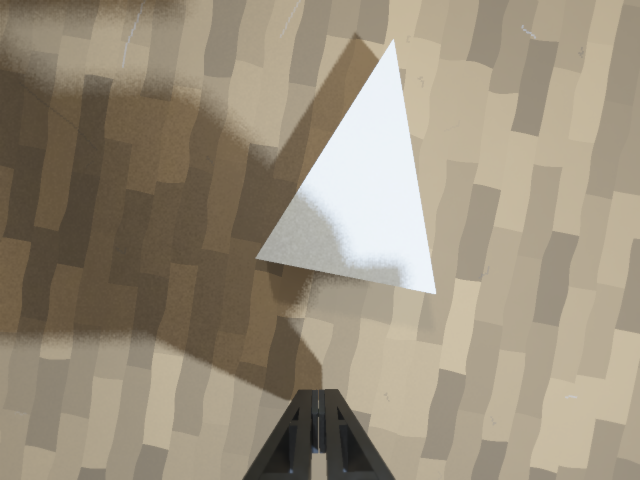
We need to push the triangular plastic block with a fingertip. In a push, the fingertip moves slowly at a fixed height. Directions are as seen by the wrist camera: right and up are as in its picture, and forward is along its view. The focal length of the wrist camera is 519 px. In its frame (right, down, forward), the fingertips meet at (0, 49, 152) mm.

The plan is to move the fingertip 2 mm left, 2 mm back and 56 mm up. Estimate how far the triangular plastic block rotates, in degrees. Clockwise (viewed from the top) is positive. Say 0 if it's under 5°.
16

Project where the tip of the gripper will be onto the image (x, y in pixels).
(310, 214)

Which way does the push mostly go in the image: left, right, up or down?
up

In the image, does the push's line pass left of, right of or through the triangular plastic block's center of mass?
Left of it
